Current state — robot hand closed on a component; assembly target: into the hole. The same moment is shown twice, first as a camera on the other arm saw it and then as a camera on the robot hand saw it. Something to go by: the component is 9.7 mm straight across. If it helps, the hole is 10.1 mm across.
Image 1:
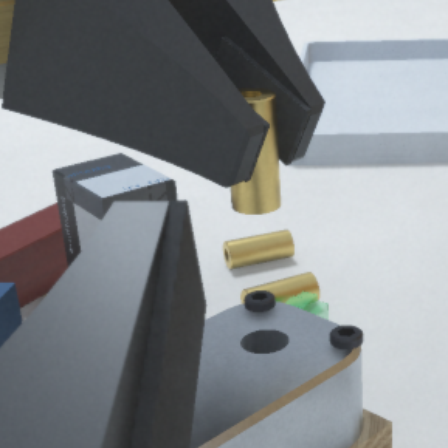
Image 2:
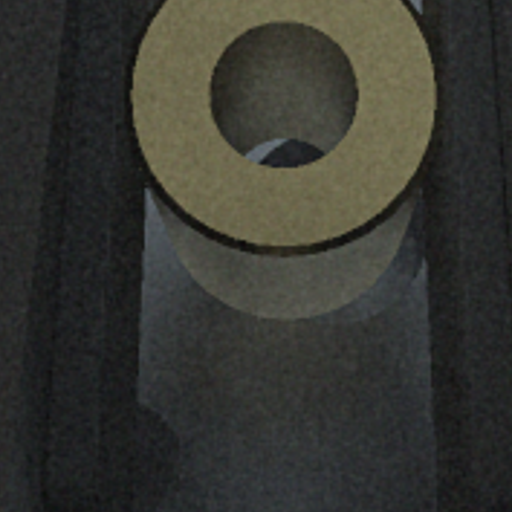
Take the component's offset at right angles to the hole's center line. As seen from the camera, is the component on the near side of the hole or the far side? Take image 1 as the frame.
far
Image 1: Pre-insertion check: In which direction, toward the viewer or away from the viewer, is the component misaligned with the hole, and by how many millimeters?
Away from the viewer, 3.2 mm
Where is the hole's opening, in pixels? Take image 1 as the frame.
(264, 341)
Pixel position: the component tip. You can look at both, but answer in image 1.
(256, 205)
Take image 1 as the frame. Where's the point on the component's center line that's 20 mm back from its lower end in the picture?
(250, 106)
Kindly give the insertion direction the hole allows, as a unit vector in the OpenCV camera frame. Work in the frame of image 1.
[0.03, 0.90, 0.43]
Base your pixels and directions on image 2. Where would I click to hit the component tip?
(286, 195)
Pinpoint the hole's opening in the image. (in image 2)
(332, 225)
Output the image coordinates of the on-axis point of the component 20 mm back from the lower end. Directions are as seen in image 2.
(284, 107)
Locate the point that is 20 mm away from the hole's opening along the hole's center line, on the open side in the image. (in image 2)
(341, 172)
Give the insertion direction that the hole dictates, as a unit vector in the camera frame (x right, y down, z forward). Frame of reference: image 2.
[0.00, 0.22, 0.97]
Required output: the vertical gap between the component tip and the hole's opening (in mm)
28.8 mm
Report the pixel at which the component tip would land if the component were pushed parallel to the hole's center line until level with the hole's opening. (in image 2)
(285, 266)
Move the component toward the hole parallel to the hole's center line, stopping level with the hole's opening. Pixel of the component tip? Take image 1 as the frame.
(265, 333)
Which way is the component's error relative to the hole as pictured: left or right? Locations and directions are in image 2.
Left
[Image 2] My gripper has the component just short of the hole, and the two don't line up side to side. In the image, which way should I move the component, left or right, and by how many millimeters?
Right, 2.4 mm
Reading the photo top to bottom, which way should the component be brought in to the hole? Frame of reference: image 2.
Toward the top
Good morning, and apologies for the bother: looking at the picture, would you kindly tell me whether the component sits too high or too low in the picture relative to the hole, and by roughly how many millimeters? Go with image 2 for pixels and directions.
Too low, by 2.1 mm
